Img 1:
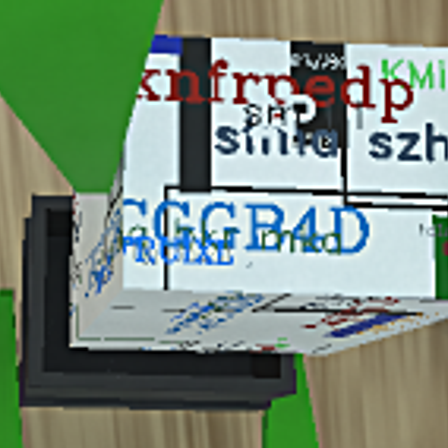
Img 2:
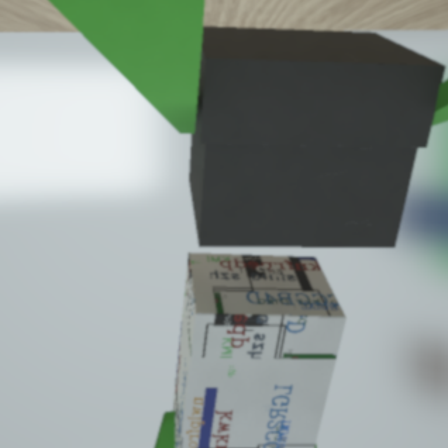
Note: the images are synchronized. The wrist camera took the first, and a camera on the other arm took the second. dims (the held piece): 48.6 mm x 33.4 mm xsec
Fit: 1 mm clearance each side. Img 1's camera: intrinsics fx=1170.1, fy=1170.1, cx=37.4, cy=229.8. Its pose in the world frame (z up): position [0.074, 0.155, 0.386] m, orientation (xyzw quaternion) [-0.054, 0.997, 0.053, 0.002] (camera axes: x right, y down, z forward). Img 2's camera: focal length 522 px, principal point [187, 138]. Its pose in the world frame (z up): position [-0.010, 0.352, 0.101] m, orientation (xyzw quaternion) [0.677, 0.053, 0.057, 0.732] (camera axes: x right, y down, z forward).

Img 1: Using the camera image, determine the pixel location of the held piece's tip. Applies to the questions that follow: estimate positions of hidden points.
[198, 263]
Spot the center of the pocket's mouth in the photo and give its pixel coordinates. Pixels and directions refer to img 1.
[162, 292]
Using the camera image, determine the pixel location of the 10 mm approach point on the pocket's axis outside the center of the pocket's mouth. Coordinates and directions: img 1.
[168, 285]
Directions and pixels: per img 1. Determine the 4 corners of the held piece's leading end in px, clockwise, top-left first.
[73, 174], [321, 183], [325, 354], [70, 347]
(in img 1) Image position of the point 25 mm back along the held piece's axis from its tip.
[226, 239]
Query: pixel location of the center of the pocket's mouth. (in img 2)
[281, 211]
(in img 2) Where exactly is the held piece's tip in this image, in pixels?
[261, 282]
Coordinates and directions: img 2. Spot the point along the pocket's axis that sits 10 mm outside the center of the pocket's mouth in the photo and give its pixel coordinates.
[277, 238]
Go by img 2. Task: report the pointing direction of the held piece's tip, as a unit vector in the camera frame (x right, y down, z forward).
[0.08, -0.93, -0.37]
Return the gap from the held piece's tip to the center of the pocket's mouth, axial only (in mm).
28.7 mm
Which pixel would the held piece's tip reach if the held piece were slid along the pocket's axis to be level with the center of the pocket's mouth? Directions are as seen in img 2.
[270, 209]
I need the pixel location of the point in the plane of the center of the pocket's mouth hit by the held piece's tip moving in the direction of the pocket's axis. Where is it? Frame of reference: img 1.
[177, 286]
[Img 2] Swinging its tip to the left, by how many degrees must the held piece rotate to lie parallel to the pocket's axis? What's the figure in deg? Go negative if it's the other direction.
2
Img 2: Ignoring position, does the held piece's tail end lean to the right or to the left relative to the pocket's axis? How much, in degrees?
left, 2°
